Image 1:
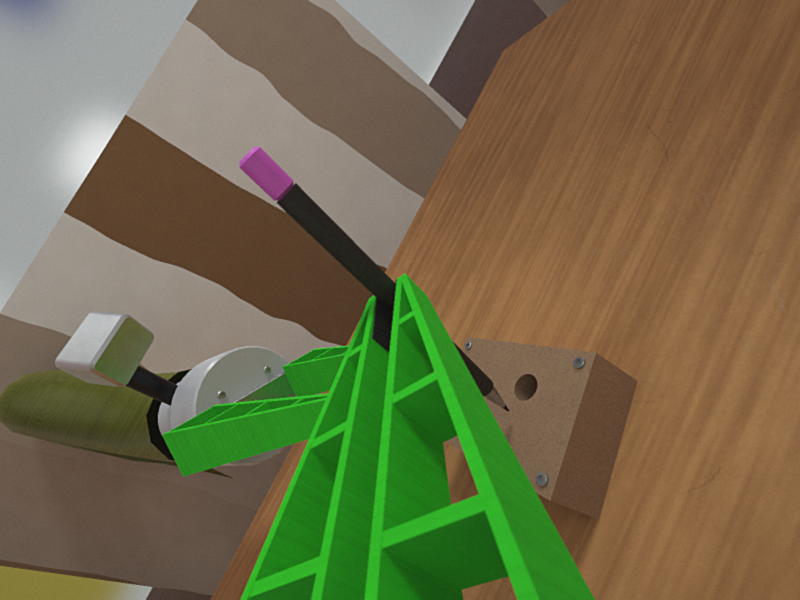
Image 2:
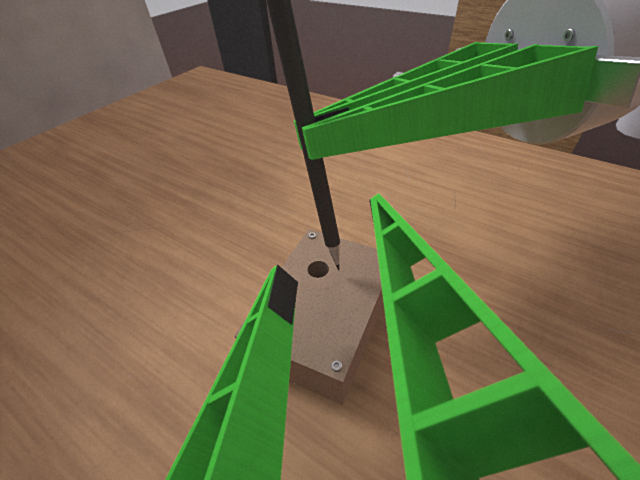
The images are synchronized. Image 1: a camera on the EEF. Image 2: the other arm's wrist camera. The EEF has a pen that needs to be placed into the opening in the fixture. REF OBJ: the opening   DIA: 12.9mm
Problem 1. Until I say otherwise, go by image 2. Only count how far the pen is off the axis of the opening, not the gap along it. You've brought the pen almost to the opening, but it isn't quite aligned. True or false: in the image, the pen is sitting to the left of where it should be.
False
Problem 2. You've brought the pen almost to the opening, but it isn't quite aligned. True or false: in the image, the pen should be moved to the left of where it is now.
True
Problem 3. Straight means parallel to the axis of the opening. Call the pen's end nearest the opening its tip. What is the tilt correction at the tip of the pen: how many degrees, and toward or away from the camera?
11° away from the camera
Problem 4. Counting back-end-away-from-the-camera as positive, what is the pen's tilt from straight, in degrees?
11 degrees
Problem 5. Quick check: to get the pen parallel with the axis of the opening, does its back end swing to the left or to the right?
right
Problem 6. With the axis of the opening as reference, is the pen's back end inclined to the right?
no
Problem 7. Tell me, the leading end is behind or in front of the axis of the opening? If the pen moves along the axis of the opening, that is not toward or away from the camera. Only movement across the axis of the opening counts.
in front
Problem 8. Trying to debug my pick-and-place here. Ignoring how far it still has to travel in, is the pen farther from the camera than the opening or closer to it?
Closer
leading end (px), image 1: (508, 410)
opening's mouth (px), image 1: (525, 387)
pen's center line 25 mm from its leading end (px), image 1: (477, 380)
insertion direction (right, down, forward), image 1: [0.79, 0.46, 0.41]
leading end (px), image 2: (338, 270)
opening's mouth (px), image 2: (318, 269)
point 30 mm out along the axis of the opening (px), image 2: (314, 232)
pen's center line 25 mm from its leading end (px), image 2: (330, 234)
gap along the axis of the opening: 5.2 mm
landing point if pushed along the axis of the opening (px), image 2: (338, 275)
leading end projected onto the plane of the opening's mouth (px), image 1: (516, 414)
